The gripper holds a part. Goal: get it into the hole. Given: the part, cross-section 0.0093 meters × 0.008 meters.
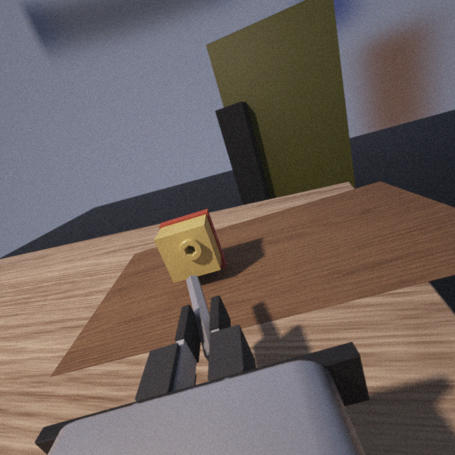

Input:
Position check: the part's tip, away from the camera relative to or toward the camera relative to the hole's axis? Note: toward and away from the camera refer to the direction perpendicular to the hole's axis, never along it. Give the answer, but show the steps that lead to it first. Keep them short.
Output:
Leading end at (192, 279), hole at (190, 250)
Gap along the axis ≈ 58.7 mm
Pushed straight in, it lands at (199, 243)
Its miss has a component of 9.3 px toward the camera
Scale that way ≈ 0.97 px/mm
Offset = 9.3 / 0.97 = 9.6 mm
So: Toward
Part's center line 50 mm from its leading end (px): (208, 337)
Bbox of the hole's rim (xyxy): [185, 246, 195, 255]
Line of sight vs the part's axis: 38°
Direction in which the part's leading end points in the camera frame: [-0.29, -0.43, 0.86]
